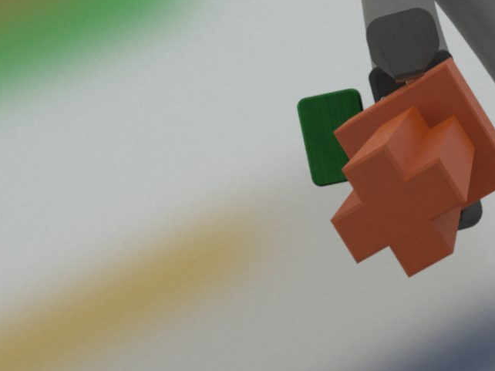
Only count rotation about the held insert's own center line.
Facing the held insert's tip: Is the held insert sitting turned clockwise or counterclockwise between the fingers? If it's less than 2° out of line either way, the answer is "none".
counterclockwise

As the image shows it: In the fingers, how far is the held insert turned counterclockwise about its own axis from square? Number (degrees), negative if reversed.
17

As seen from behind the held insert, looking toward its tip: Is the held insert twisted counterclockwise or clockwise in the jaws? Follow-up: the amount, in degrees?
17° clockwise
